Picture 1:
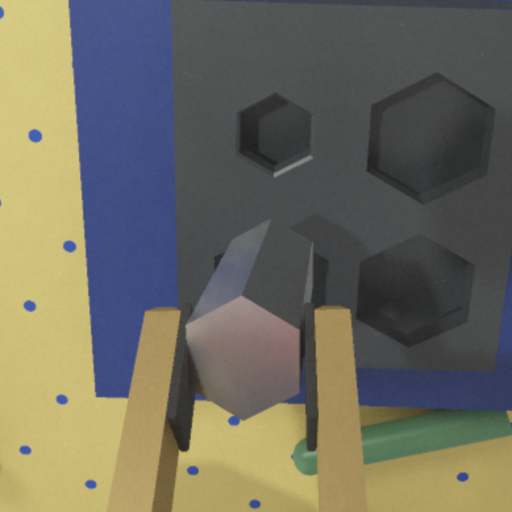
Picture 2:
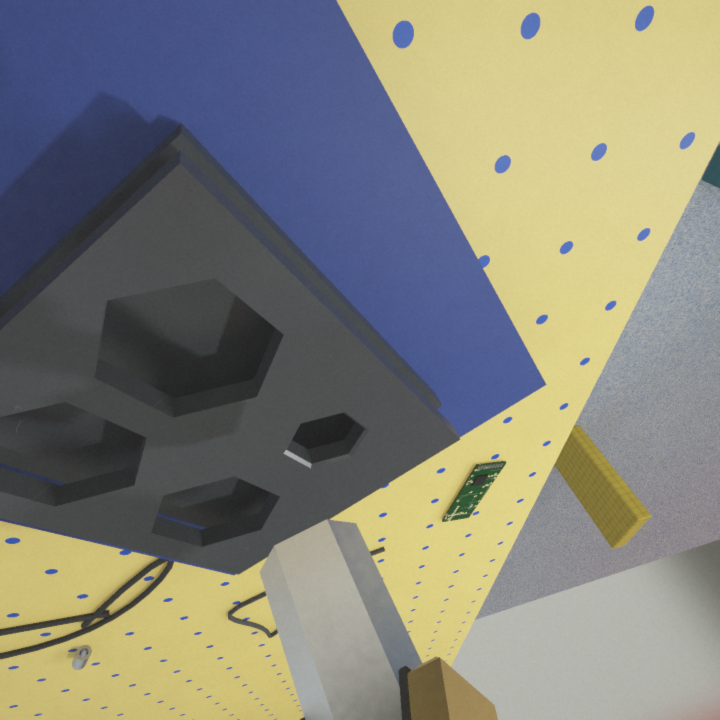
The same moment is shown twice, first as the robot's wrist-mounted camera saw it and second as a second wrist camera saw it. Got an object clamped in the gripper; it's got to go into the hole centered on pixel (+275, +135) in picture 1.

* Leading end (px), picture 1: [272, 263]
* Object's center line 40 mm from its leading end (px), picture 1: [247, 343]
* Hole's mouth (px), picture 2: [326, 441]
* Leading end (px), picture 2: [308, 546]
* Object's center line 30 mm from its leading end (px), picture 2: [366, 692]
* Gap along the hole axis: 0.0399 m
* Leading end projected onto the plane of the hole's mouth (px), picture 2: [283, 416]
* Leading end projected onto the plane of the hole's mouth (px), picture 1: [276, 195]
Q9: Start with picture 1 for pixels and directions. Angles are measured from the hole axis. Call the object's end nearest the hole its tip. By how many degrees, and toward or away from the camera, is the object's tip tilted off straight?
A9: 10 degrees, away from the camera.
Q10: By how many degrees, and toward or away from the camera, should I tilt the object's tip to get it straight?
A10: 10 degrees, toward the camera.
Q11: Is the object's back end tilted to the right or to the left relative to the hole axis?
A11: Left
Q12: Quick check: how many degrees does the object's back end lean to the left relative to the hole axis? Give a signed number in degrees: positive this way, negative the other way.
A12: +6
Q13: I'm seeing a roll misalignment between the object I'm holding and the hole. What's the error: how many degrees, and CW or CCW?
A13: 3° CCW
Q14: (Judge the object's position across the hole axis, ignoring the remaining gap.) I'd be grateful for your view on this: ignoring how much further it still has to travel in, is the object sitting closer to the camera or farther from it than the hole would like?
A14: farther
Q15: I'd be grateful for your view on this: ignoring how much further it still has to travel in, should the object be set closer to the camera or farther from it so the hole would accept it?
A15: closer
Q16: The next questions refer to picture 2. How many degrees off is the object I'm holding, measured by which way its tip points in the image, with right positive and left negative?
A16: -10°
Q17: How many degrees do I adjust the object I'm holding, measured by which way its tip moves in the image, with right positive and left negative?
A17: 10°
